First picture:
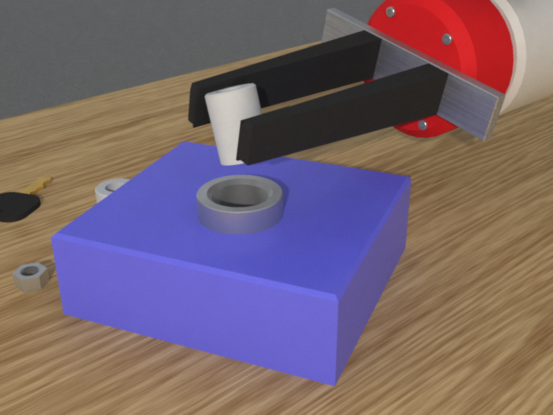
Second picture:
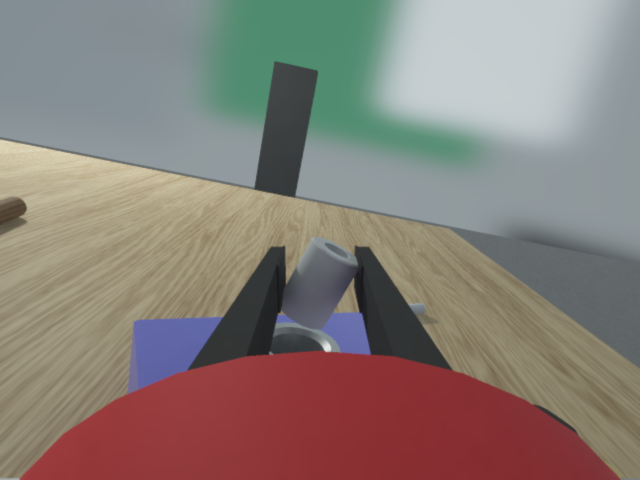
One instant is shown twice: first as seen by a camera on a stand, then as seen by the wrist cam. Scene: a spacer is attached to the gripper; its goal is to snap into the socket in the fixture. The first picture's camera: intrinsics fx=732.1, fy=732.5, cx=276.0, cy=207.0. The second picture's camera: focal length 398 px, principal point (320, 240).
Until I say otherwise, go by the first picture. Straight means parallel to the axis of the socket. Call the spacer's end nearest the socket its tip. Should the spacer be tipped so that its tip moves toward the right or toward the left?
Its tip should move toward the left.
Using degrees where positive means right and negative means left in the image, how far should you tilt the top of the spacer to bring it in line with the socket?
11.2°
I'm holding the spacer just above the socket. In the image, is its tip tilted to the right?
Yes
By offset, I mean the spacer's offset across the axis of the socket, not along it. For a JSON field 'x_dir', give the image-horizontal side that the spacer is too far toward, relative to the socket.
right
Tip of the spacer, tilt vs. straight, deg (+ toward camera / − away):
13.1°
